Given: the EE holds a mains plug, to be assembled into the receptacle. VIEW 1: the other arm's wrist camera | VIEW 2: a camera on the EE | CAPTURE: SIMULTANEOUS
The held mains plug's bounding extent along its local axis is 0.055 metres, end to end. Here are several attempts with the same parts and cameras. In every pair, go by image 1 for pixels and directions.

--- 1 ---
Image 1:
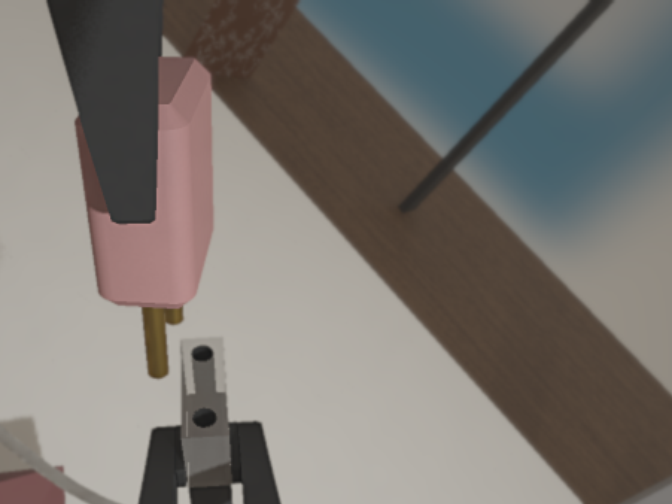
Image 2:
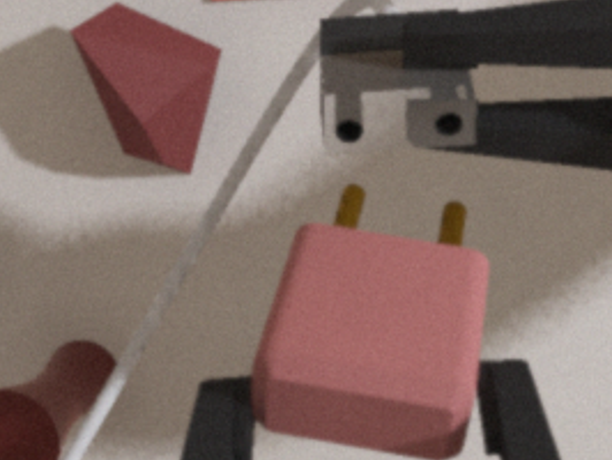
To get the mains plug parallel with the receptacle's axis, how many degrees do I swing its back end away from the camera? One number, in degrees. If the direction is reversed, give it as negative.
-11
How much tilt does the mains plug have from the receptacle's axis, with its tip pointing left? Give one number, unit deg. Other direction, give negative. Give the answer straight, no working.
3
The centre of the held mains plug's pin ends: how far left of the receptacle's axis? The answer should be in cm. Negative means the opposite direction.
0.70
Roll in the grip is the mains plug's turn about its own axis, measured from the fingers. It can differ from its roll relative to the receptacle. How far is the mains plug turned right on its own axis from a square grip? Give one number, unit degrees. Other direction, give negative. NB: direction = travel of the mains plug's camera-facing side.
-9

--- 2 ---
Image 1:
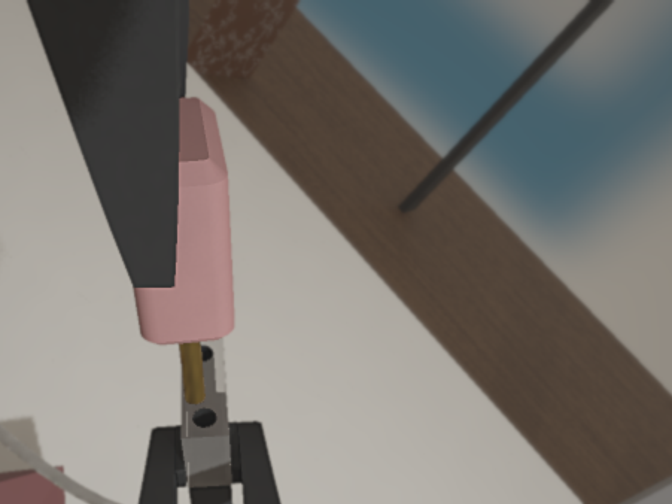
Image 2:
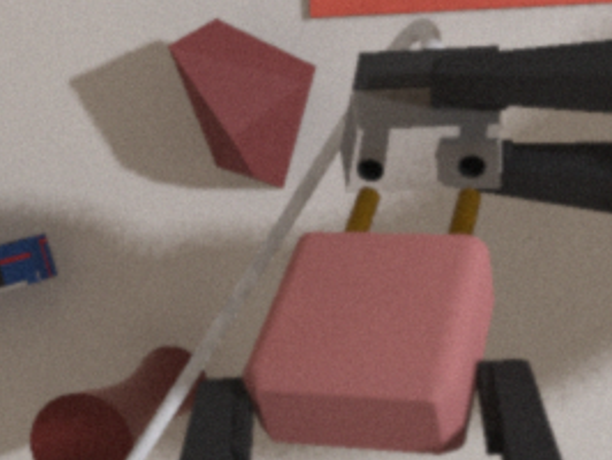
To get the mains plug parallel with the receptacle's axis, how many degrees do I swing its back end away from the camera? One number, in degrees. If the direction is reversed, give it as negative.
-8
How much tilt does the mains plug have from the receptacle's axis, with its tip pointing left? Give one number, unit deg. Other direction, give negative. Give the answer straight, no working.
0
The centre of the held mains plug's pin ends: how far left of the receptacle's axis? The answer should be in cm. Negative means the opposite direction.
0.21
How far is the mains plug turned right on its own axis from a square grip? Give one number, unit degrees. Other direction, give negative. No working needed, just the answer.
6
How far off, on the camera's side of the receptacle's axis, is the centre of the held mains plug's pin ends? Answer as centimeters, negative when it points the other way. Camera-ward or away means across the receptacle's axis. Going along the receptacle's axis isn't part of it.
-0.02

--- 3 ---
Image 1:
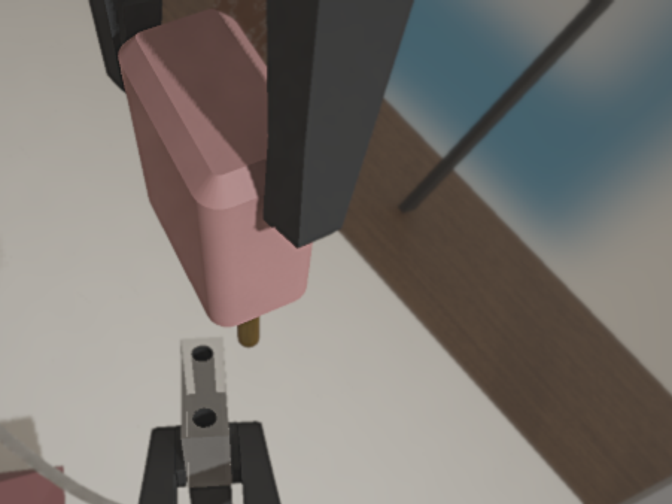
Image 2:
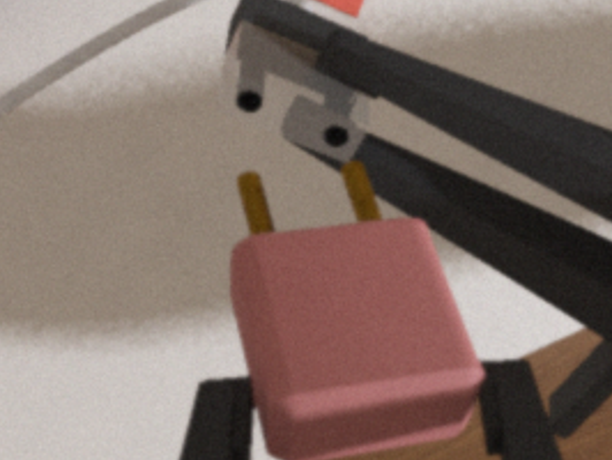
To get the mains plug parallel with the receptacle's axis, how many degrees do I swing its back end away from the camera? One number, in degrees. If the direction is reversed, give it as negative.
16
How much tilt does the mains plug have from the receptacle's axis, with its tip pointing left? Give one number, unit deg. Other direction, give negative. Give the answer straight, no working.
-1
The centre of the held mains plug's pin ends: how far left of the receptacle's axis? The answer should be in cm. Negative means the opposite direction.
-0.65
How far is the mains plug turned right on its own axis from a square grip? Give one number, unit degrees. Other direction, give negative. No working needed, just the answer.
-10
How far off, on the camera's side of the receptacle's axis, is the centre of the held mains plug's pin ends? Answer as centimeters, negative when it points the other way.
-0.03

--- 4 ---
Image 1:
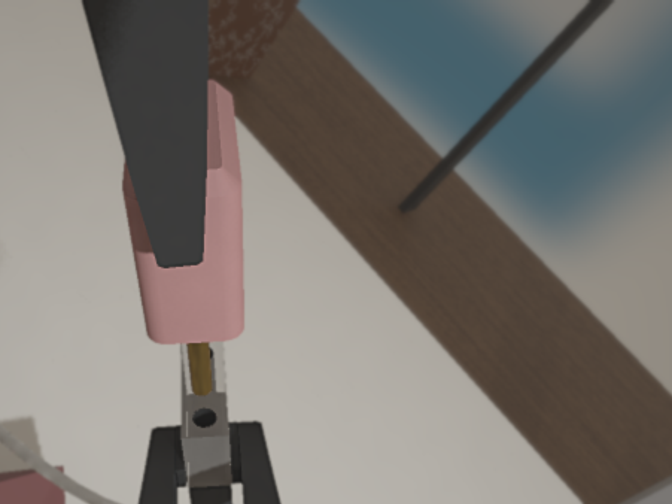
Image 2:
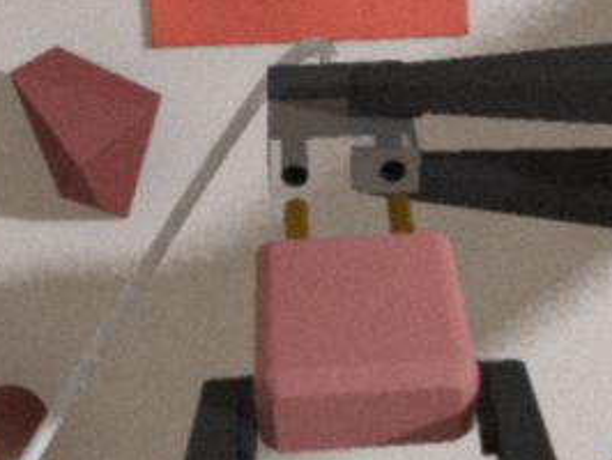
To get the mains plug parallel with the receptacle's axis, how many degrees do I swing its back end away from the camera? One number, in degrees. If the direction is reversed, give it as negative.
0
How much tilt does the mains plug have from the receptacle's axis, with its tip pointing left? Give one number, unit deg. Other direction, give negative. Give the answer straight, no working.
0
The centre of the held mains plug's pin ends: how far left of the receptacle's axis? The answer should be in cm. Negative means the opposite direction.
0.00
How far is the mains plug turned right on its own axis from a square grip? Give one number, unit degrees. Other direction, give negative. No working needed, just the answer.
-3
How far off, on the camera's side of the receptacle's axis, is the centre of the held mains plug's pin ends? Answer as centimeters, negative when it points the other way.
0.00

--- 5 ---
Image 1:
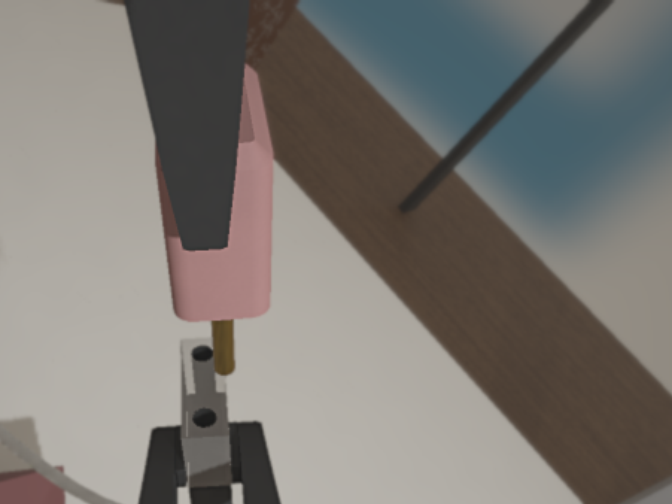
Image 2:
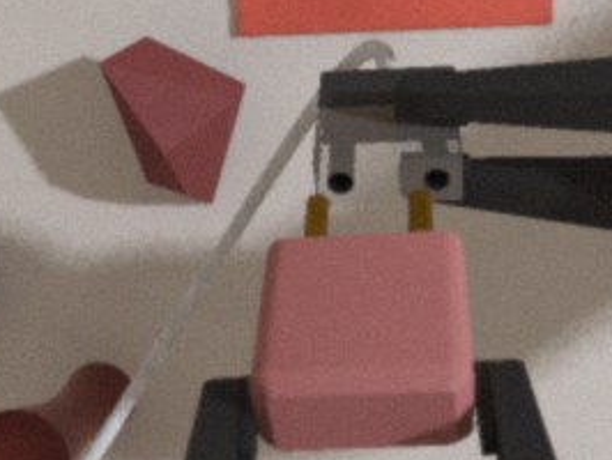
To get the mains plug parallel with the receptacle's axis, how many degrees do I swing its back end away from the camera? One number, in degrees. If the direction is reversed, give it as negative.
0
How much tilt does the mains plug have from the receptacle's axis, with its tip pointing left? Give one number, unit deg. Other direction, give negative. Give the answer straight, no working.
0
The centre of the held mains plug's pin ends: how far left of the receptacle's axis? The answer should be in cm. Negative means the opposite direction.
-0.49
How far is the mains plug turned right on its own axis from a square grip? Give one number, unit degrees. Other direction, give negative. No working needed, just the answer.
1
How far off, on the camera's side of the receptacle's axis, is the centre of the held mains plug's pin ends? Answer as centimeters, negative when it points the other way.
-0.33
